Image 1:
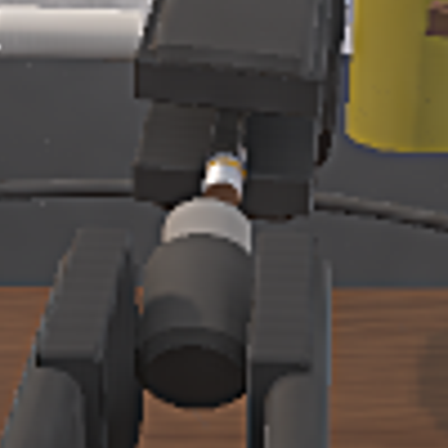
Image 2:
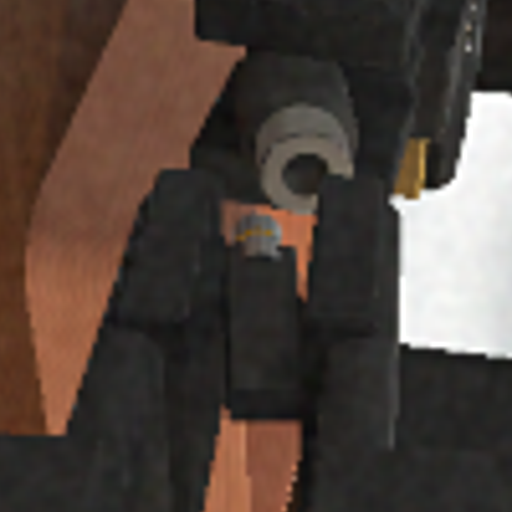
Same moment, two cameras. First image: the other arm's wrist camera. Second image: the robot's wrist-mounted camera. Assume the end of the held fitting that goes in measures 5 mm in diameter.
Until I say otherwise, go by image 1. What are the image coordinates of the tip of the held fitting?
(222, 195)
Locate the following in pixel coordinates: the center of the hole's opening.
(208, 230)
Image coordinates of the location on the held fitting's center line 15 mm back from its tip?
(230, 126)
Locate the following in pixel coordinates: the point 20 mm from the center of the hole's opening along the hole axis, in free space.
(218, 125)
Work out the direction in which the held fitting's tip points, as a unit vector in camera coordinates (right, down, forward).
[-0.02, 0.73, -0.68]
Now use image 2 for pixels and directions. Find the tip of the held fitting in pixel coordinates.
(257, 232)
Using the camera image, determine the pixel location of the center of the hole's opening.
(306, 175)
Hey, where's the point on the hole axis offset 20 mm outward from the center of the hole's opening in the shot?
(325, 270)
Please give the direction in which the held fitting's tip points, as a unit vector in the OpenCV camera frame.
[-0.12, -0.56, 0.82]
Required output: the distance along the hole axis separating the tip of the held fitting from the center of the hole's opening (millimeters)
13.9 mm
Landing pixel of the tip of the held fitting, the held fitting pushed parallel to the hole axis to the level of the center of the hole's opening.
(248, 168)
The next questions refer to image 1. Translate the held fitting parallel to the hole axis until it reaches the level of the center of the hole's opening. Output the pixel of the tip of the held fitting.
(215, 269)
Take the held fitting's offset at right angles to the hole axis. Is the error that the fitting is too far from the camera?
Yes
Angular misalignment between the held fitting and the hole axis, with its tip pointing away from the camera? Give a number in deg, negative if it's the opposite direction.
-2
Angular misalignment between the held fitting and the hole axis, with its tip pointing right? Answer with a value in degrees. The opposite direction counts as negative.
-1
